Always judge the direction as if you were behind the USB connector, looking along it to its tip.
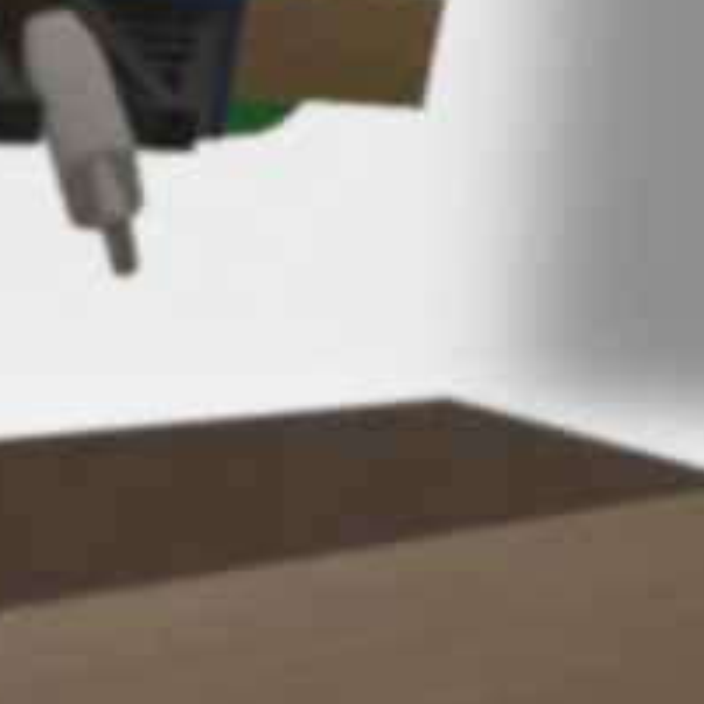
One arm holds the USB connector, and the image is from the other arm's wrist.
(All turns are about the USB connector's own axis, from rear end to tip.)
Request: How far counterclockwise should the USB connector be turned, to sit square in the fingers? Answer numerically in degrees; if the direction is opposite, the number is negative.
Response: 24

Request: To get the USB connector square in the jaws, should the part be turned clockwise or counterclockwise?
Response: Counterclockwise
